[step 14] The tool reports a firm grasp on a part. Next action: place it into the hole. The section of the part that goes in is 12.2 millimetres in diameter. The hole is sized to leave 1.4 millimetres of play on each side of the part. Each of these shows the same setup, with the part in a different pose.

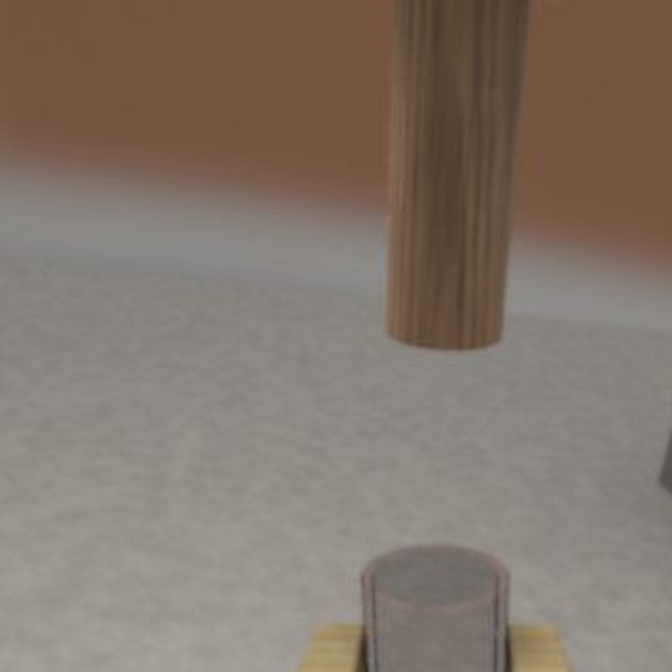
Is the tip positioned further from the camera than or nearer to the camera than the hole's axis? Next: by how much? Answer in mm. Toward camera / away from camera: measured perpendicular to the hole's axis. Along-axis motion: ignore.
nearer, 1.3 mm
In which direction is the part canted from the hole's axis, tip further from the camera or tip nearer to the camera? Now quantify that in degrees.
further, 4°
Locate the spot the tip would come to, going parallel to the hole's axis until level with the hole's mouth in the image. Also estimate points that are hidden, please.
[444, 580]

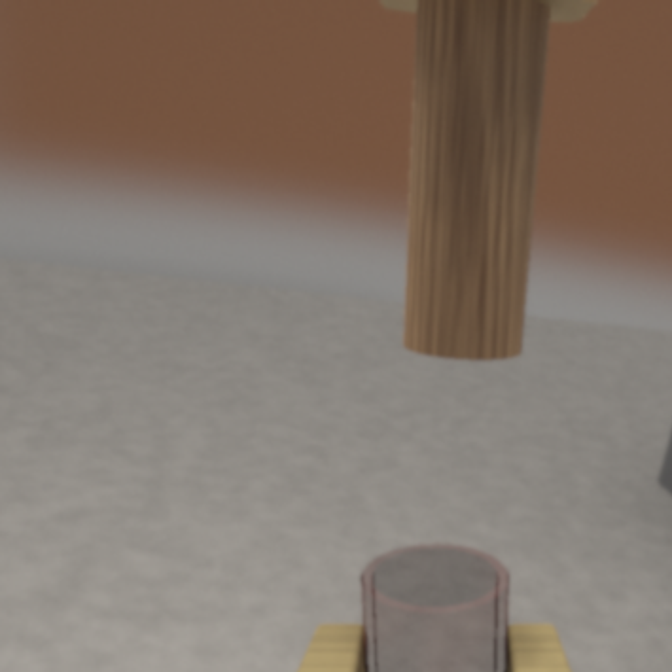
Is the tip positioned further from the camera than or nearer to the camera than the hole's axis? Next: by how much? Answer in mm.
nearer, 3.6 mm
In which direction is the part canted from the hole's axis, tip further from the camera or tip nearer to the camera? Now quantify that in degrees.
nearer, 3°
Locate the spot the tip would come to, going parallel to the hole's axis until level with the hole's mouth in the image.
[461, 590]

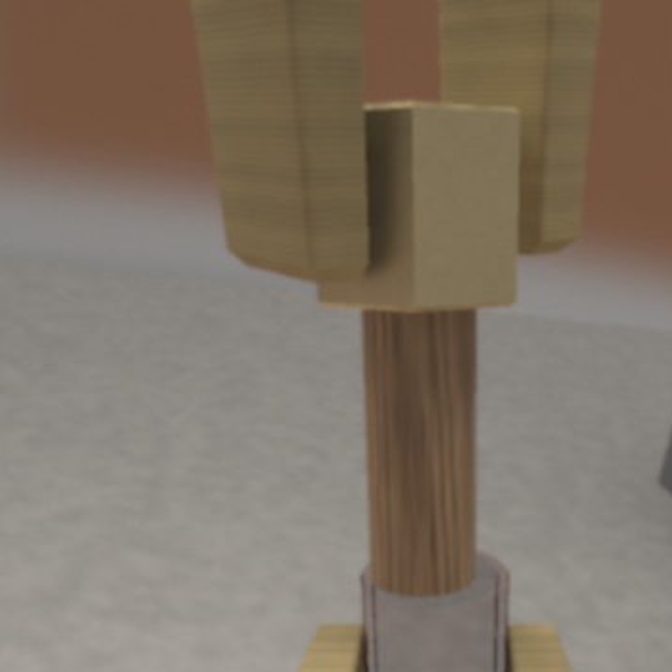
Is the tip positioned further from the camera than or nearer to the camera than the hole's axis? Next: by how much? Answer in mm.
nearer, 2.0 mm
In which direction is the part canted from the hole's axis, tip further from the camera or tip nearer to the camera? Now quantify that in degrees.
nearer, 5°
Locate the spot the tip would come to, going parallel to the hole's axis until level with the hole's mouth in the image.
[422, 583]

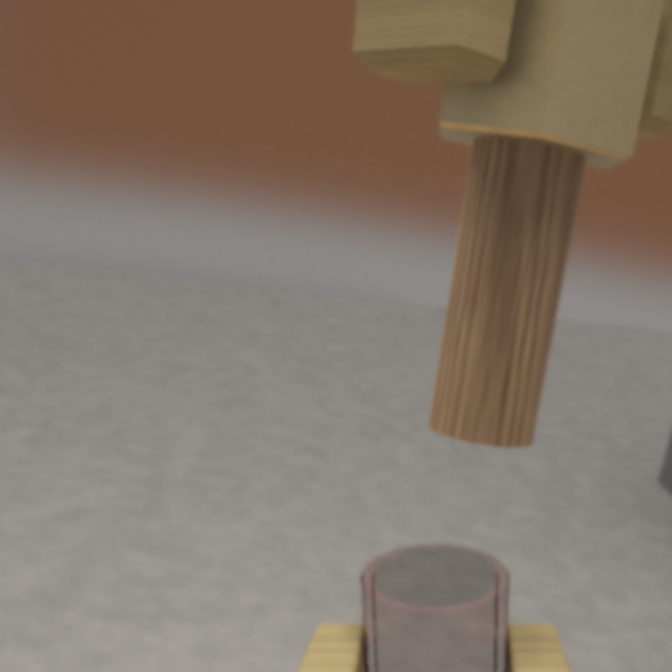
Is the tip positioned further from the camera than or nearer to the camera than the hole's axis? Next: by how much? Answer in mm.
further, 4.4 mm
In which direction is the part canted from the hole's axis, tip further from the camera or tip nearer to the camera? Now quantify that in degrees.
nearer, 8°
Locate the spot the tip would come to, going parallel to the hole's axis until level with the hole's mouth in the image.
[478, 559]

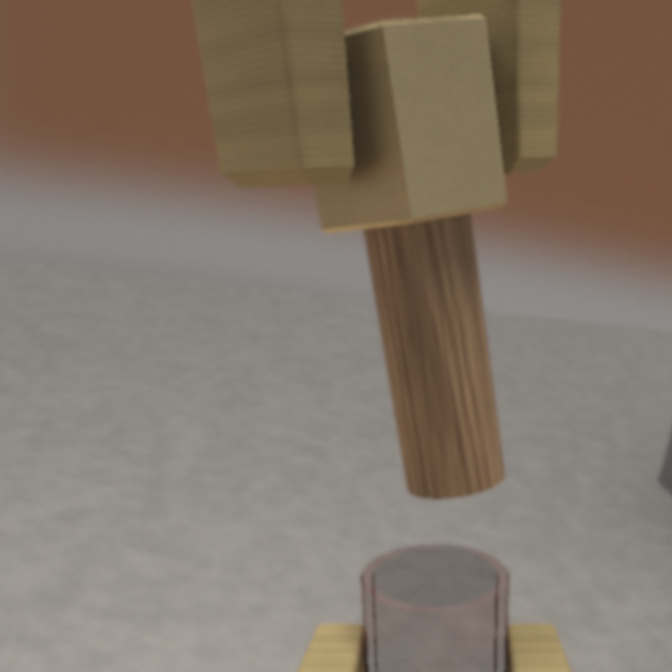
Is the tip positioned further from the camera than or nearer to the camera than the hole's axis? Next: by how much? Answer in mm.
further, 8.3 mm
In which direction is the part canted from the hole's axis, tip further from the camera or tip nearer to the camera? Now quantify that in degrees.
nearer, 3°
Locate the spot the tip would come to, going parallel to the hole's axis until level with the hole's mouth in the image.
[455, 545]

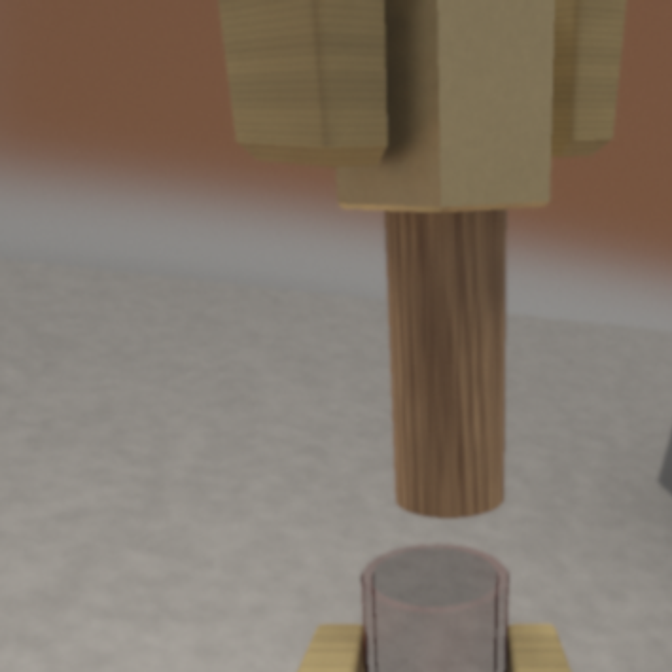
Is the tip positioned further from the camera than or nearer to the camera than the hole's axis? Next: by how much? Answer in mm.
nearer, 2.1 mm
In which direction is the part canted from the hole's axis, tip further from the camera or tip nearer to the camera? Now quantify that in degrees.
nearer, 1°
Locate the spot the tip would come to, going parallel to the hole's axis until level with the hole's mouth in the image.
[449, 583]

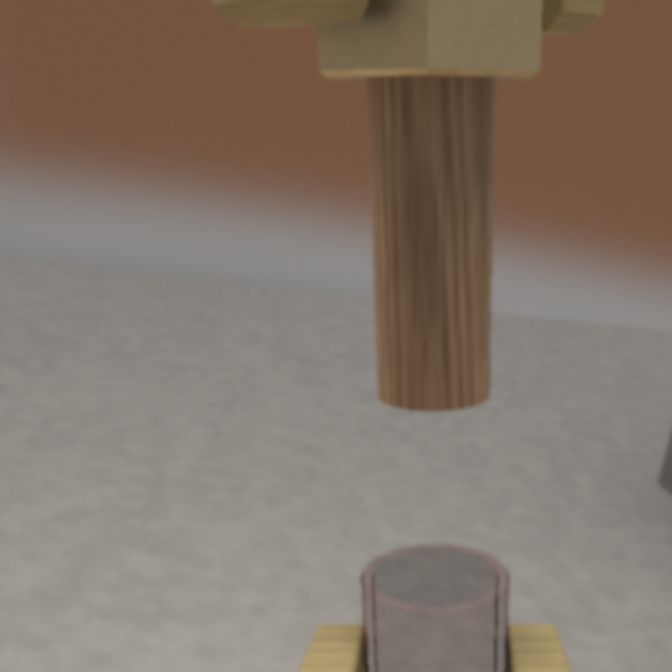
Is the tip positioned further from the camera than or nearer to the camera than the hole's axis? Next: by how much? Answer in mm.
0.0 mm
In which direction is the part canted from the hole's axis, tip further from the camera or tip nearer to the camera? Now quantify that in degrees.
0°
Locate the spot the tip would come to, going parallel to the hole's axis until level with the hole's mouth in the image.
[435, 575]

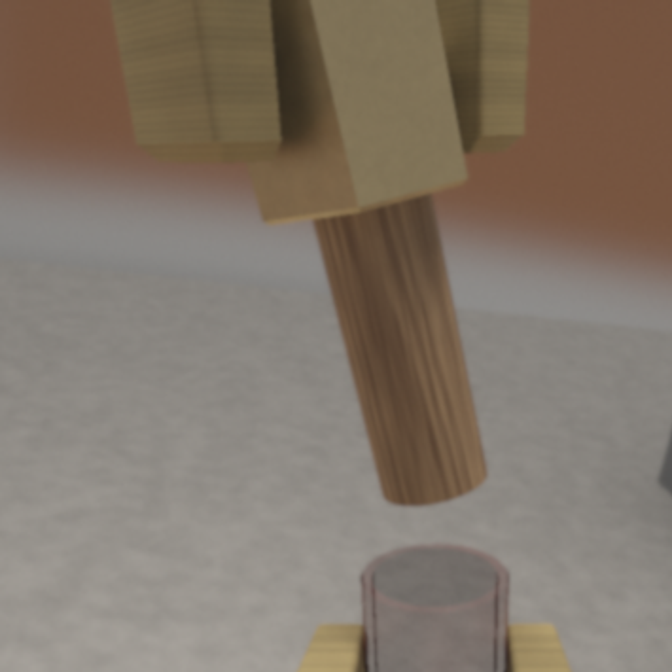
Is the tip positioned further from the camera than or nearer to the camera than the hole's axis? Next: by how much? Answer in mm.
0.0 mm
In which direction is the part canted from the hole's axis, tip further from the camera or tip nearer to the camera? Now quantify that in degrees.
further, 1°
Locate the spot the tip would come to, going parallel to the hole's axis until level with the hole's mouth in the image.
[435, 575]
